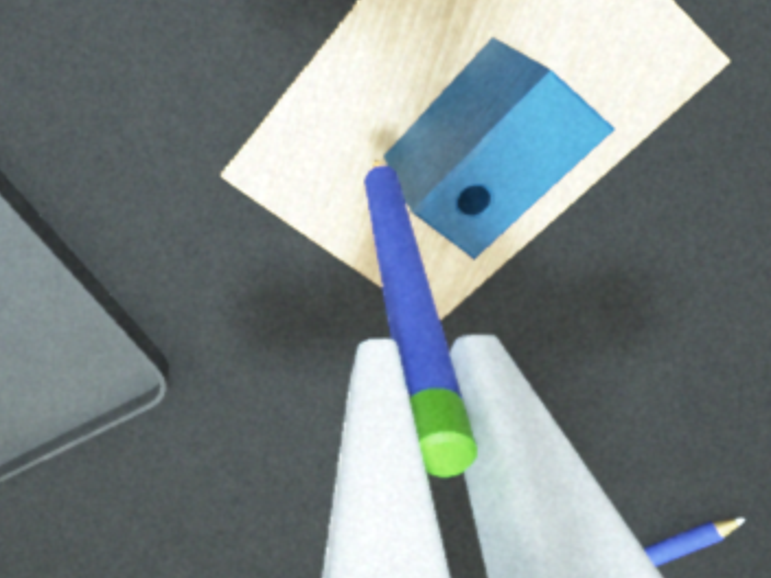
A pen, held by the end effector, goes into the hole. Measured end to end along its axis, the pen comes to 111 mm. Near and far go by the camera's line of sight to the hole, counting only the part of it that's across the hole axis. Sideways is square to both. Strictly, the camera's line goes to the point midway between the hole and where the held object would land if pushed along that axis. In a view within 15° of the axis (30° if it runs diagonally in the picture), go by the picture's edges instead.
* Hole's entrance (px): (475, 202)
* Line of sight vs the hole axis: 31°
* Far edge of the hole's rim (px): (482, 214)
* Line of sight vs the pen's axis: 25°
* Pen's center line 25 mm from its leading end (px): (385, 198)
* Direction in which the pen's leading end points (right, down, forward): [0.08, -0.52, 0.85]
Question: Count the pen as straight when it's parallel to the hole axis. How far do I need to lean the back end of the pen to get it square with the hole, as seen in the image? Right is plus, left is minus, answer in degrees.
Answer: 5°
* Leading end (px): (376, 160)
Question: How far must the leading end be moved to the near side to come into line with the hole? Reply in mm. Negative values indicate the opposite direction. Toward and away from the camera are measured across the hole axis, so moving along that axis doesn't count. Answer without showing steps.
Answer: -30.2
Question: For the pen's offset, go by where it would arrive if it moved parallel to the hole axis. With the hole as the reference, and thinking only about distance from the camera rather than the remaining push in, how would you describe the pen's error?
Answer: Closer to the camera than the target
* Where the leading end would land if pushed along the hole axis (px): (376, 160)
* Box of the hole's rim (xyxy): [458, 186, 491, 216]
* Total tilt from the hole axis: 5°
